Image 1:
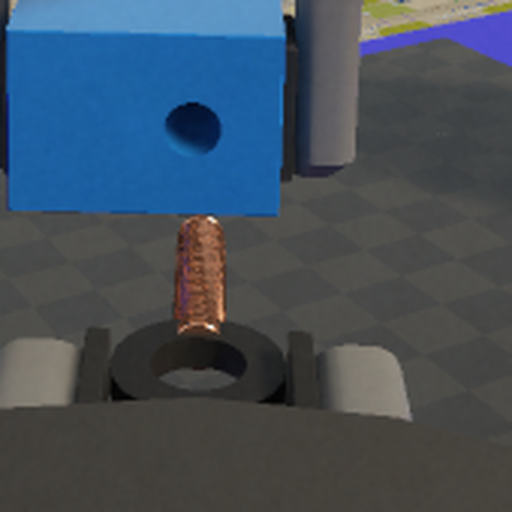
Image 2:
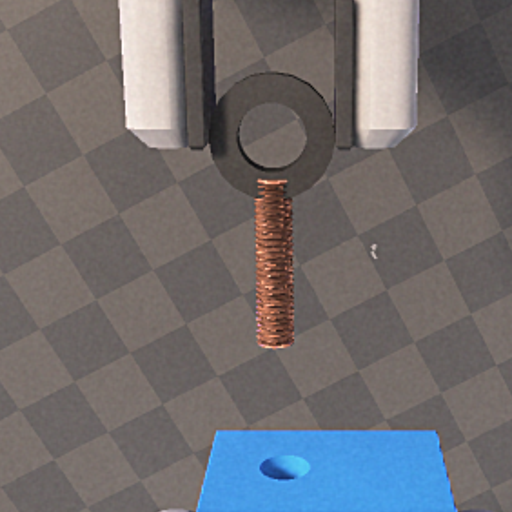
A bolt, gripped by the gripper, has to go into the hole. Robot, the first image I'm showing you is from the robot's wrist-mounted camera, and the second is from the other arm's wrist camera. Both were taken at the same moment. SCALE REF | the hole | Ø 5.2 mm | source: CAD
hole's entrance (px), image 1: [192, 129]
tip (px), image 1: [201, 236]
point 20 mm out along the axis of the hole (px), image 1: [188, 231]
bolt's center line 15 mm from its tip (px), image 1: [199, 330]
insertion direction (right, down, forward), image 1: [0.00, -0.25, 0.97]
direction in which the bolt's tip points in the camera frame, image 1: [0.00, -0.25, 0.97]
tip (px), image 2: [275, 342]
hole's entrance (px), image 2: [284, 467]
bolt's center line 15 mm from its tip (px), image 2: [273, 201]
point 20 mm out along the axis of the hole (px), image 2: [282, 281]
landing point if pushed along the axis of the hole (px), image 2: [277, 447]
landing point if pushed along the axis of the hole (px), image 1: [202, 175]
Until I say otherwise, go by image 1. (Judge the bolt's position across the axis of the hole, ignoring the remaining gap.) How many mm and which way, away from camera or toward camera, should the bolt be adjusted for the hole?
4.4 mm toward the camera.
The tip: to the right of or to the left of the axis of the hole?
right
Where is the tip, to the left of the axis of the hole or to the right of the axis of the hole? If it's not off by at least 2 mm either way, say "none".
none
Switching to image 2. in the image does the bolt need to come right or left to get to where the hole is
right
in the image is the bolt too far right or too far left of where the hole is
too far left
